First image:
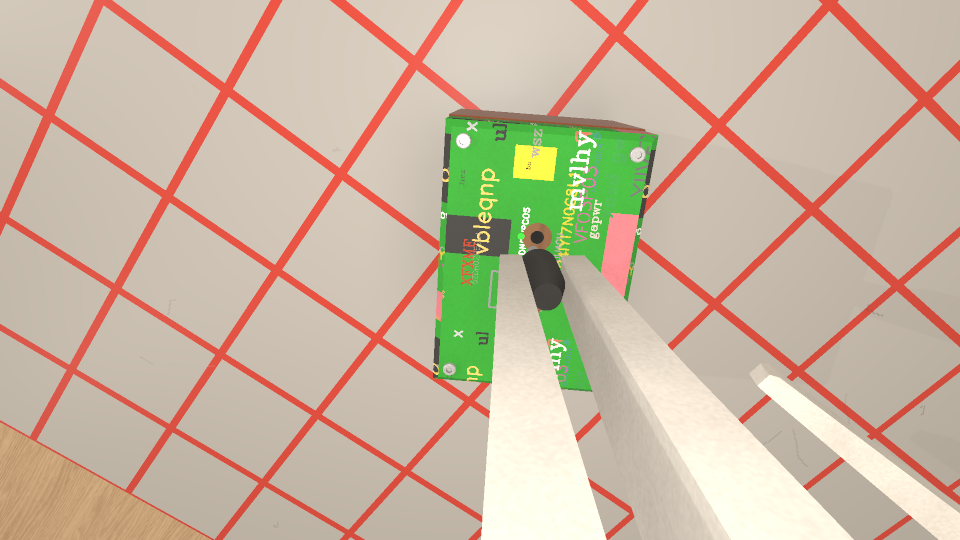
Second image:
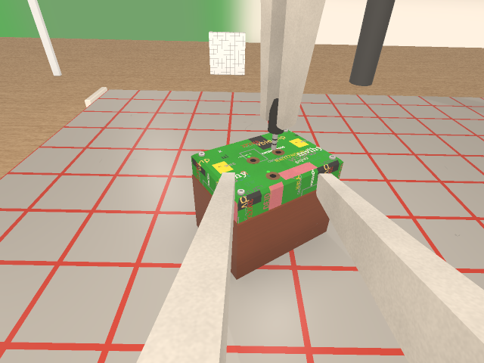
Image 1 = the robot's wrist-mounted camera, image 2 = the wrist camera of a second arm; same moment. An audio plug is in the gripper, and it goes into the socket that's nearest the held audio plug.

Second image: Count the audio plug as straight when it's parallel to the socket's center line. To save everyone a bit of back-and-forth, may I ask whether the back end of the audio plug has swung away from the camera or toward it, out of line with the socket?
Toward
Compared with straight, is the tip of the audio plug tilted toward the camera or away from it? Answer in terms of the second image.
The tip is tilted 1.9° away from the camera.
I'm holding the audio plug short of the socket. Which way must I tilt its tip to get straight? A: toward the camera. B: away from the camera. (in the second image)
A
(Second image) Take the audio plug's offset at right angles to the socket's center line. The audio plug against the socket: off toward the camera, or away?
toward the camera
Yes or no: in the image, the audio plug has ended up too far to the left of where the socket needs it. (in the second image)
Yes
